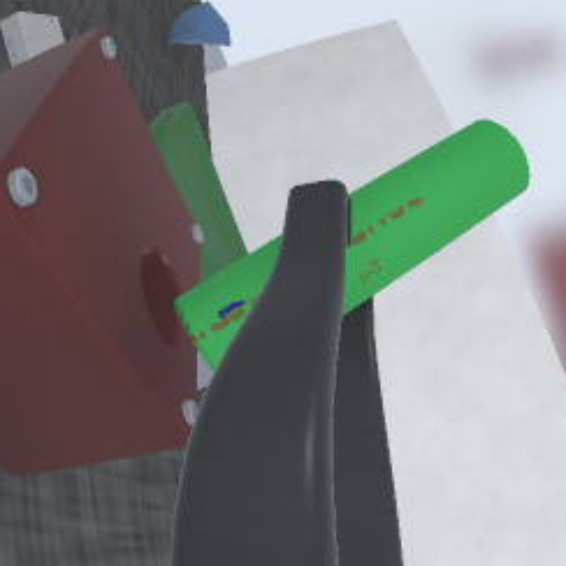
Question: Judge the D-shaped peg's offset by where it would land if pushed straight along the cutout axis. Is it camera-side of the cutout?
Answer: Yes.
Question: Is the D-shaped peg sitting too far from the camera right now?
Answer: No
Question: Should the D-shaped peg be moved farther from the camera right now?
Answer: Yes
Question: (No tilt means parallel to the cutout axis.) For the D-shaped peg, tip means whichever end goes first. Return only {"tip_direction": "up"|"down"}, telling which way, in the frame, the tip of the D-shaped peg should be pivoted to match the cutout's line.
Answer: {"tip_direction": "up"}
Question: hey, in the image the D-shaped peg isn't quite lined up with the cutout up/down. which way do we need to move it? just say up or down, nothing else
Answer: up
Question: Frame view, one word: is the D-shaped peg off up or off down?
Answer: down
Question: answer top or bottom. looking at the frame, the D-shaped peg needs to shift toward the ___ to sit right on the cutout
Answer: top
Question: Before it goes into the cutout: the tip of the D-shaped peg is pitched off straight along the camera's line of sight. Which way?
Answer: Toward the lens
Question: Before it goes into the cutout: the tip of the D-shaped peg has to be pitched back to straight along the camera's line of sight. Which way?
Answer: Away from the lens
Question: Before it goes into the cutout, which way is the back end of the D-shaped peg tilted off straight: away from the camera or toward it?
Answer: The back end is tilted 18° away from the camera.
